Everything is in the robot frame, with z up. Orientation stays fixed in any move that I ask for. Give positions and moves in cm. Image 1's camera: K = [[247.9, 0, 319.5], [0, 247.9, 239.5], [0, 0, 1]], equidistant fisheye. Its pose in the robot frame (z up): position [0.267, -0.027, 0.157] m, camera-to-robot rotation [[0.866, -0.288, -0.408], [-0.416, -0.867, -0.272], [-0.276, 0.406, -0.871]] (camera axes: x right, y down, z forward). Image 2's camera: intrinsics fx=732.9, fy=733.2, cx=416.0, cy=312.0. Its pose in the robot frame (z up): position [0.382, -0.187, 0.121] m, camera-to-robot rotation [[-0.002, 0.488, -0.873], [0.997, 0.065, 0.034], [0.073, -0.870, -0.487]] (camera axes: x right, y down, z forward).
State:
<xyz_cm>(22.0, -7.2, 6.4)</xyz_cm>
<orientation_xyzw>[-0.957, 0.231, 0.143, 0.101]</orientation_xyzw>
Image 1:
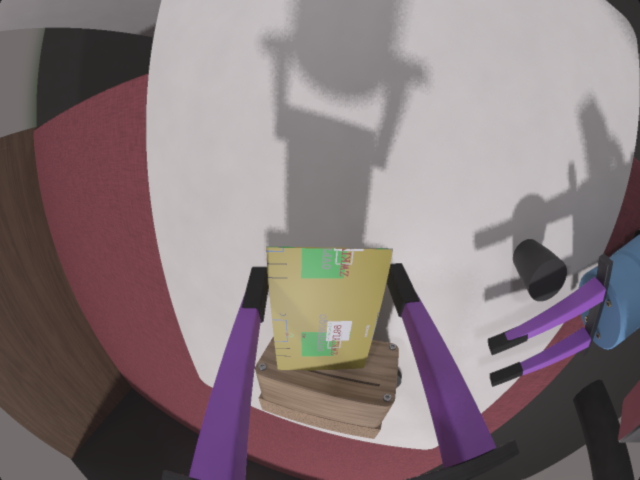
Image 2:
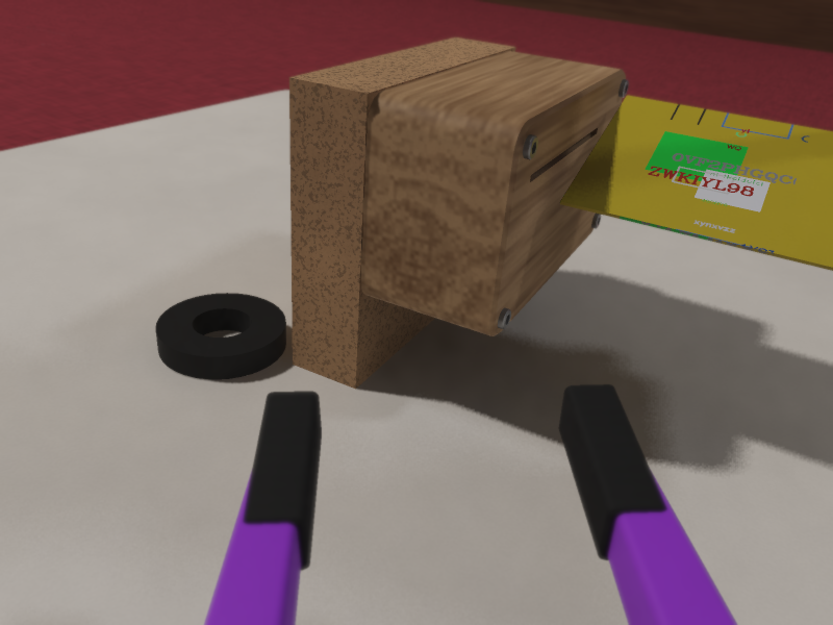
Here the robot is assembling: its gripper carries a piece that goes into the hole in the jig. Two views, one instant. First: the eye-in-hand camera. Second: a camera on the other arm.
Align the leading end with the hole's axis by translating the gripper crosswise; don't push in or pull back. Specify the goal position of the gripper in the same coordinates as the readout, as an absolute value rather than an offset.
(22.9, -7.7, 6.4)
